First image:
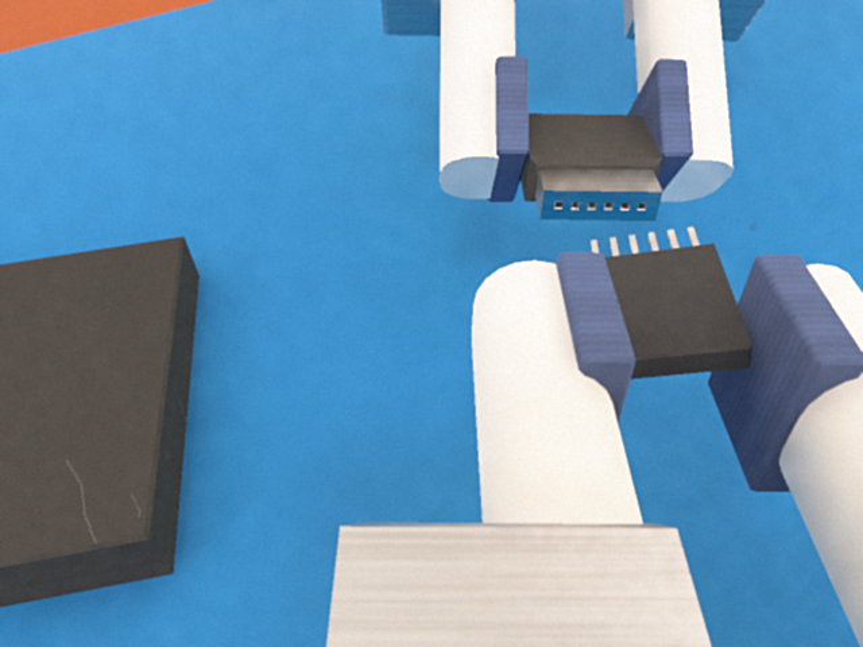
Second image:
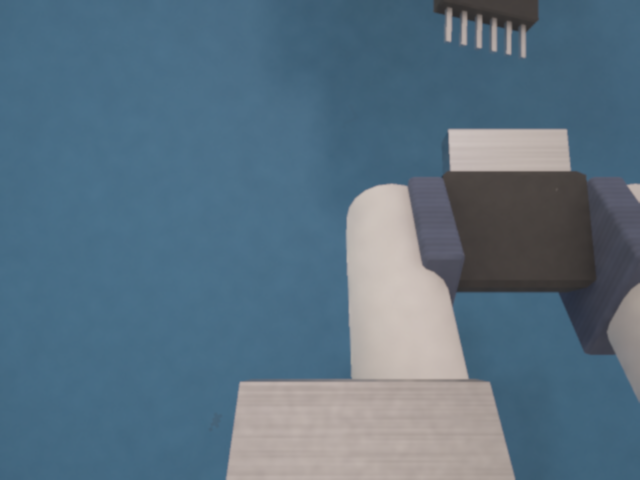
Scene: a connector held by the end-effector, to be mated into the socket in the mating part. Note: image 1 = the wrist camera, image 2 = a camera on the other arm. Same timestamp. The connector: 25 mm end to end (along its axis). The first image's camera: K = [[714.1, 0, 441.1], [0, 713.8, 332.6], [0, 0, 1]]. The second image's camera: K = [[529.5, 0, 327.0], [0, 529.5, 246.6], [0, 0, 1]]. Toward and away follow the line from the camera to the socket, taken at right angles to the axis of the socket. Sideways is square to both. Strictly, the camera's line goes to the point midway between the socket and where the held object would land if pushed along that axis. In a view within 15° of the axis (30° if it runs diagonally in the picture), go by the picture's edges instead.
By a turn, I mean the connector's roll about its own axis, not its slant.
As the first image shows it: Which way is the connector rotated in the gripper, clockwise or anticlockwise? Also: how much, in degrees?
13° anticlockwise
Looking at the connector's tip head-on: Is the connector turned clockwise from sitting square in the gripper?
yes
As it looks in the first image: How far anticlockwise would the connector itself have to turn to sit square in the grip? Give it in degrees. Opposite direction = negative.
-13
